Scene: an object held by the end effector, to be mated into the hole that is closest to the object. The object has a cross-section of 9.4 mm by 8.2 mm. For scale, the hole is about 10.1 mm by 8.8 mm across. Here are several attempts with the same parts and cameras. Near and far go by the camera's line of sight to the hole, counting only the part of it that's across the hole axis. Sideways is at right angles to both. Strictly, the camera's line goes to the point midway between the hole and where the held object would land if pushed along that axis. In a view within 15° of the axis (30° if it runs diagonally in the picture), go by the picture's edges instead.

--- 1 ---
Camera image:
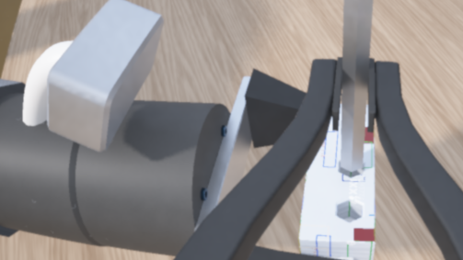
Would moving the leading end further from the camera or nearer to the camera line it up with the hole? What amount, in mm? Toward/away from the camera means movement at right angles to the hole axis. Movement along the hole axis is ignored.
0 mm
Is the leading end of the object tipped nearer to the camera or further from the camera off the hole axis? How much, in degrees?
0°
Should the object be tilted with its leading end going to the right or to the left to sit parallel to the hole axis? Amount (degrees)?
0°

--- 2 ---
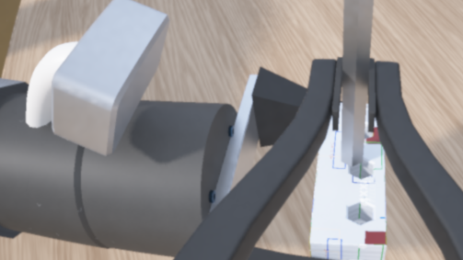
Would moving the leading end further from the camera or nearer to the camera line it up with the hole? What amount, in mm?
nearer, 4 mm
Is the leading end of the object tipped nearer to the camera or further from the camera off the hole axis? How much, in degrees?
further, 3°

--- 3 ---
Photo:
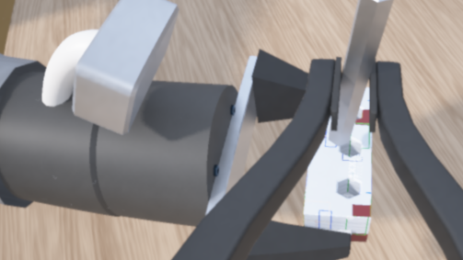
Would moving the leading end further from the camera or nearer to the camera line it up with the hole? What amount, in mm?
further, 4 mm
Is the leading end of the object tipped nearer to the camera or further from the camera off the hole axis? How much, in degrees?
further, 13°
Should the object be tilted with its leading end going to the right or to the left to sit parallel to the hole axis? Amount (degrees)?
right, 6°

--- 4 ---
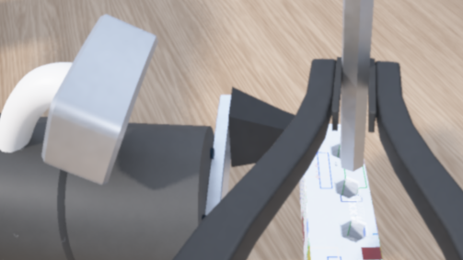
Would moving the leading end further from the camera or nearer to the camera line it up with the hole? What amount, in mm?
nearer, 2 mm
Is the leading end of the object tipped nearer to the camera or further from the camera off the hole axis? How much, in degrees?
further, 2°
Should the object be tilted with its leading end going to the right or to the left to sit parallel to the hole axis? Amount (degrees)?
left, 7°

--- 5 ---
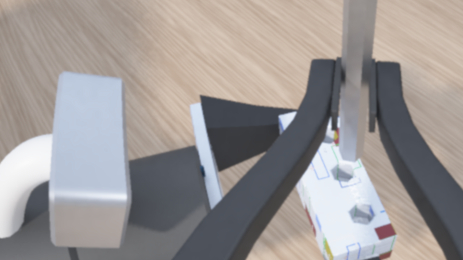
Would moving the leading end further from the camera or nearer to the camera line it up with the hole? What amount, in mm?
nearer, 1 mm
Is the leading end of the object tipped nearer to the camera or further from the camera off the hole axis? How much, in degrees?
further, 1°
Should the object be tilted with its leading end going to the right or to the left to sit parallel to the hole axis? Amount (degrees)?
left, 2°

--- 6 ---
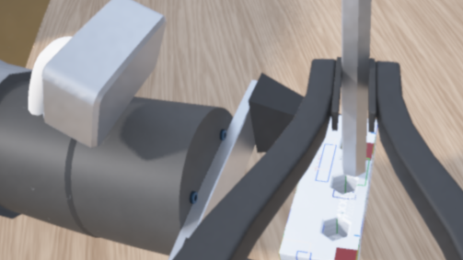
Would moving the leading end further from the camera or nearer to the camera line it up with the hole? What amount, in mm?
nearer, 4 mm
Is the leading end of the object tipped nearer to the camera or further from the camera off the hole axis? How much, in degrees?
nearer, 5°
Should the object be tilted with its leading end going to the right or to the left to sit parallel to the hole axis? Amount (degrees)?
left, 1°

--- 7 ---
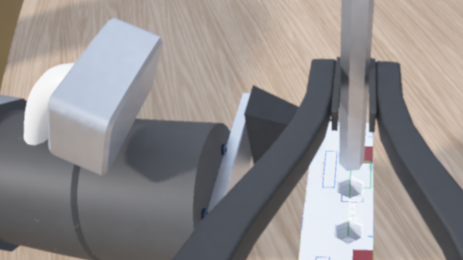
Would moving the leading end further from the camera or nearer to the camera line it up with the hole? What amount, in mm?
nearer, 4 mm
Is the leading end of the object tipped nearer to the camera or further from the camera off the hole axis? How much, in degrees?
0°
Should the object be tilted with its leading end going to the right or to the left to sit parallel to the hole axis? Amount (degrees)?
0°

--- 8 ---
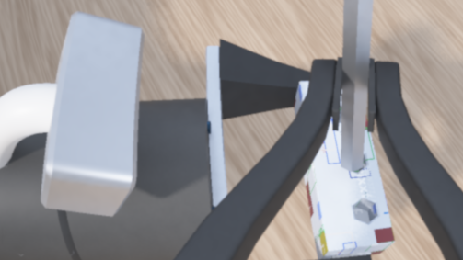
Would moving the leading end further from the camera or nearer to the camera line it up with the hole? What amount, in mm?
further, 3 mm
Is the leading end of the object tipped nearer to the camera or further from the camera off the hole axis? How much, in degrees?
nearer, 11°
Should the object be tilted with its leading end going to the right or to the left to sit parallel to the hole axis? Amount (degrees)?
left, 18°
